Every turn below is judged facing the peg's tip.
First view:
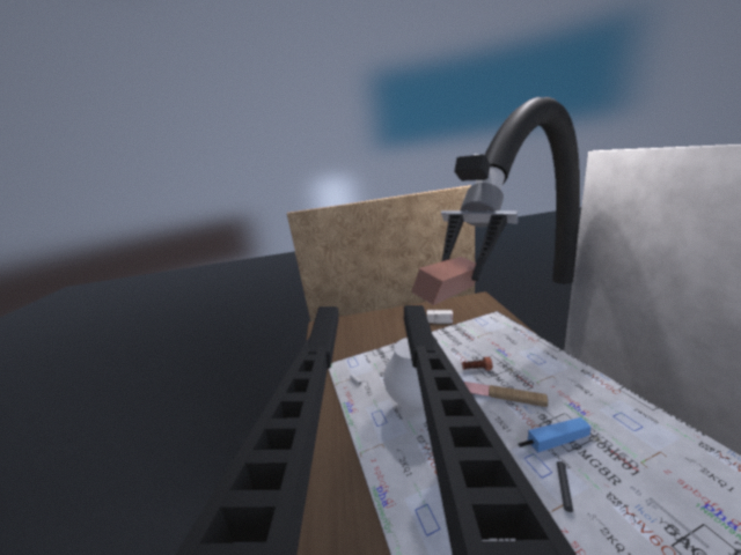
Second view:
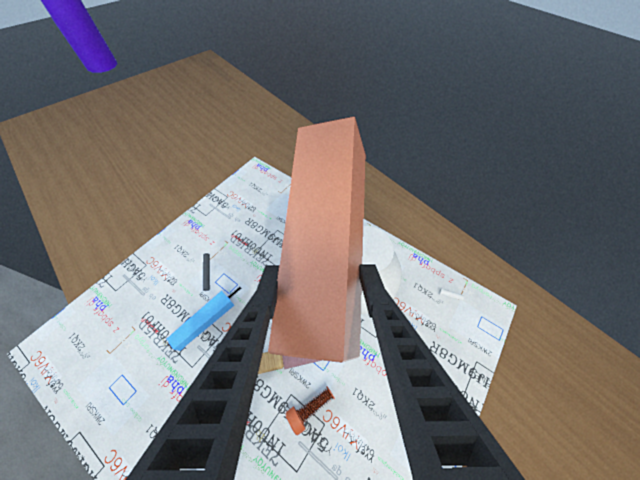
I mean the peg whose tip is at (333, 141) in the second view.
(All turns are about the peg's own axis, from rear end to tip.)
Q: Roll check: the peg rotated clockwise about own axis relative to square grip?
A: yes
